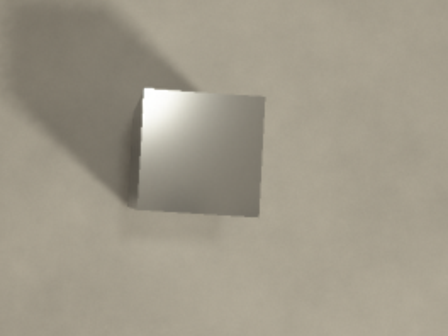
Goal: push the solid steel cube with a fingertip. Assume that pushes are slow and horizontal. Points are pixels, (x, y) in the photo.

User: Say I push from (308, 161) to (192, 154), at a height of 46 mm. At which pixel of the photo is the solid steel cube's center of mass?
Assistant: (188, 158)

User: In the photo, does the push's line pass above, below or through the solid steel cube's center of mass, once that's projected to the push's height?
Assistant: Through it

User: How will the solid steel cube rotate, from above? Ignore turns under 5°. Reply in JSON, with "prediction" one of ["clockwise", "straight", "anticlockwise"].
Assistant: {"prediction": "straight"}
